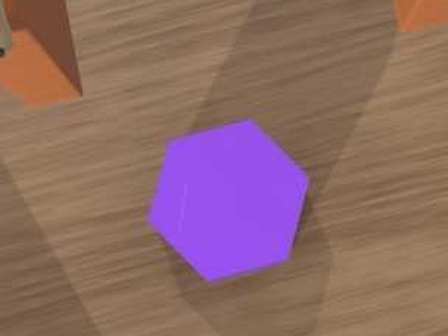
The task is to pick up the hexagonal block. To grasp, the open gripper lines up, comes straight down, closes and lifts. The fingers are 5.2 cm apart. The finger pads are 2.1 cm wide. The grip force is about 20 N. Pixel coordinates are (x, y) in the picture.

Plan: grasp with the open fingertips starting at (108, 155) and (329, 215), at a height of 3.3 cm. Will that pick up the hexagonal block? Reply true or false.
false
